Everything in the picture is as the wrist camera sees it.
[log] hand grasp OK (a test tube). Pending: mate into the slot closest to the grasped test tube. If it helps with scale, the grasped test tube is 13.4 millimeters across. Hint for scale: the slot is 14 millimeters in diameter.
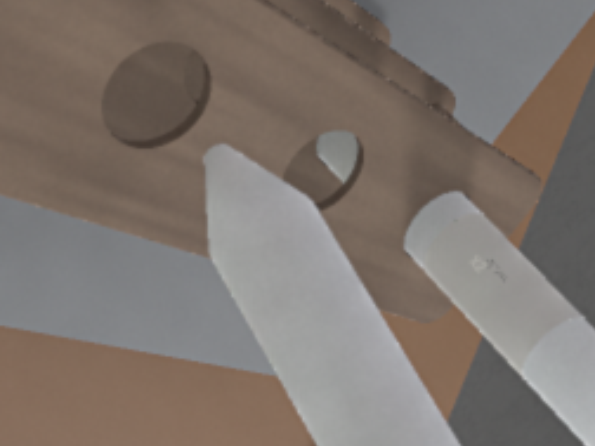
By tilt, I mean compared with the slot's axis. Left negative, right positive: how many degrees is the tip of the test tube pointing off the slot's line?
9°
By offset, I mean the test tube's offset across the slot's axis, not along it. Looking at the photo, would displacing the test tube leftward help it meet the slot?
Yes
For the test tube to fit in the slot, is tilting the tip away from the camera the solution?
Yes
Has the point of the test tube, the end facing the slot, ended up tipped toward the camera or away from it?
Toward the camera
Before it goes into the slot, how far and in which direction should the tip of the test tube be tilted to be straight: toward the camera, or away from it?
3° away from the camera
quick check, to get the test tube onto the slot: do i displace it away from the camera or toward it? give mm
toward the camera, 4.5 mm
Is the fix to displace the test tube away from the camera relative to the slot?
No
